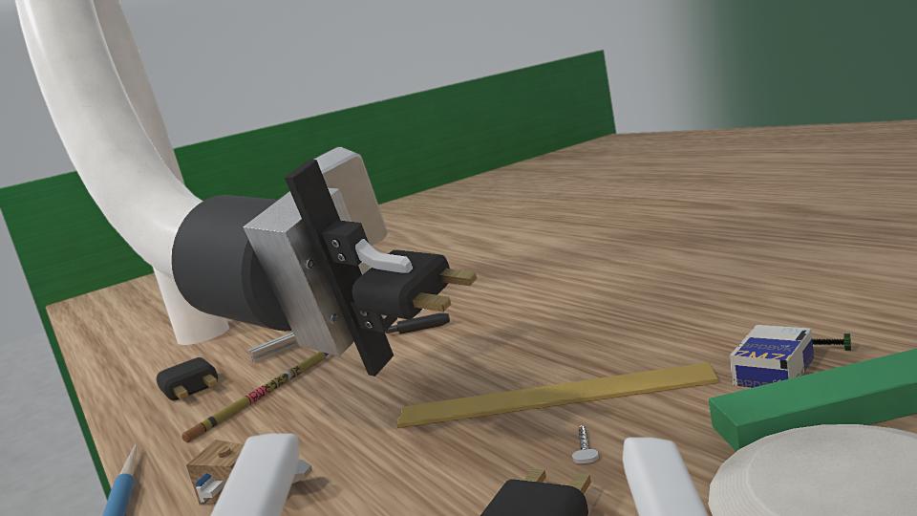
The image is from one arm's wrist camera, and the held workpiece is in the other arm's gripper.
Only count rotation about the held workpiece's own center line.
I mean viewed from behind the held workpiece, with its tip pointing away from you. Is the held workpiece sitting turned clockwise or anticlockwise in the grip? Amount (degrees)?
5° anticlockwise
